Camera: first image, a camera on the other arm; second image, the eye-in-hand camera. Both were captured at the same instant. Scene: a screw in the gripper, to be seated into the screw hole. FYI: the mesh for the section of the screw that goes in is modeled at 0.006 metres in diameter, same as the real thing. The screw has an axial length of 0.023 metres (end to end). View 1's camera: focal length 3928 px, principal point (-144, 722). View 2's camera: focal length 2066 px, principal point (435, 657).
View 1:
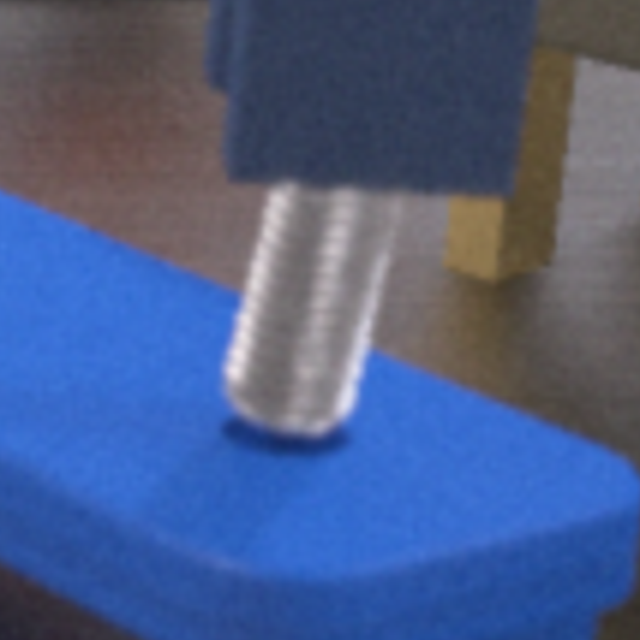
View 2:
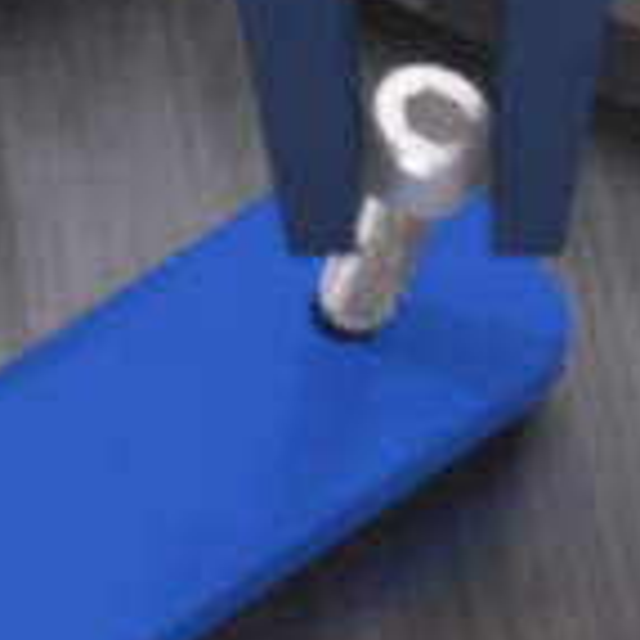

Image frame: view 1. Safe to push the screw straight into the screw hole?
Not yet. Tilt the screw's upper end 7° left and 15° away from the camera, pivoting on its leading end. Move the screw 1 mm away from the camera. Then slide it straight in.
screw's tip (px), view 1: (285, 398)
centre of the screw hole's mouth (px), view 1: (286, 433)
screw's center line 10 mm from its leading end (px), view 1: (330, 222)
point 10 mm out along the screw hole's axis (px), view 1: (305, 232)
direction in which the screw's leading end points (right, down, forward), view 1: [-0.13, 0.75, 0.65]
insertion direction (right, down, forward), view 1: [-0.04, 0.91, 0.41]
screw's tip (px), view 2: (355, 298)
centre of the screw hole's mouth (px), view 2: (348, 307)
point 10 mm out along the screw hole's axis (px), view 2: (343, 243)
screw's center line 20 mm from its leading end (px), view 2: (424, 139)
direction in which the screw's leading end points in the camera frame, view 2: [-0.27, 0.40, 0.87]
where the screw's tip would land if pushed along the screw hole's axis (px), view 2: (356, 310)
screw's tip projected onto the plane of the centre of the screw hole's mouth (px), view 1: (281, 438)
